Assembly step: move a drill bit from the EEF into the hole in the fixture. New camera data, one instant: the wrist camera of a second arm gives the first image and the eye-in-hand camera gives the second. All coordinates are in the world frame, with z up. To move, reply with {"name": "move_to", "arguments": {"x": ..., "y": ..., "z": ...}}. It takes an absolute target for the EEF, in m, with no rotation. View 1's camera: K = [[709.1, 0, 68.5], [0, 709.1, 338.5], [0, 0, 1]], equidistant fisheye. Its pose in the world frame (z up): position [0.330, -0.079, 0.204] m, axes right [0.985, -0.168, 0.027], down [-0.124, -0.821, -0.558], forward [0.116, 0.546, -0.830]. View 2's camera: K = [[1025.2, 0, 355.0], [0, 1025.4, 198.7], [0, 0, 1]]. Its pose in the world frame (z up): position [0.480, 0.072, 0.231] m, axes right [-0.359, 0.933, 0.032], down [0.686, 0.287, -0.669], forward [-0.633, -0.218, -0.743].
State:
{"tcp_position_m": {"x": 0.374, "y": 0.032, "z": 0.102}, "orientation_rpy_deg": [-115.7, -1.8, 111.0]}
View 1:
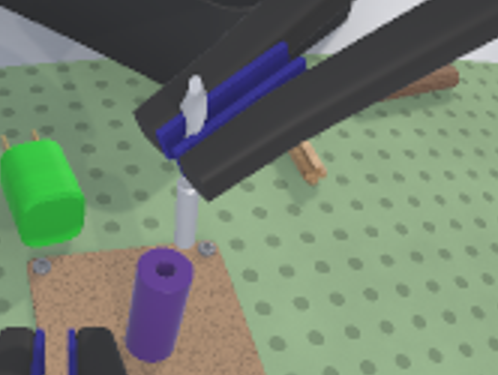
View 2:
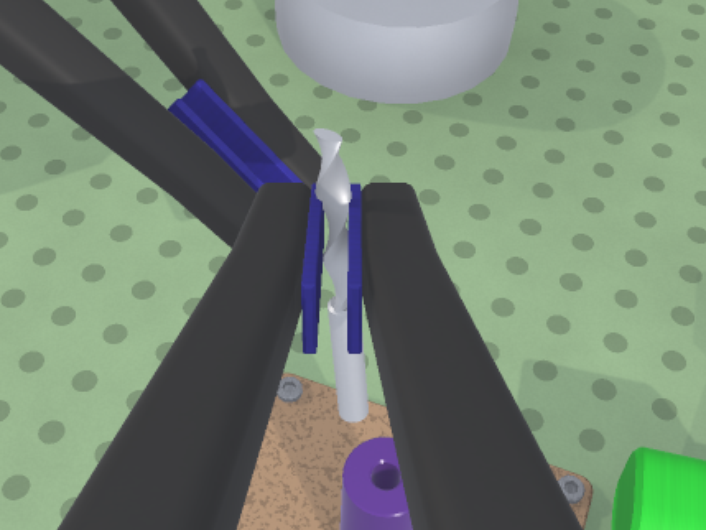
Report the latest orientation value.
[-115.7, -1.8, 111.0]
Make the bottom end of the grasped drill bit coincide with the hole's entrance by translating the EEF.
{"name": "move_to", "arguments": {"x": 0.373, "y": 0.039, "z": 0.081}}
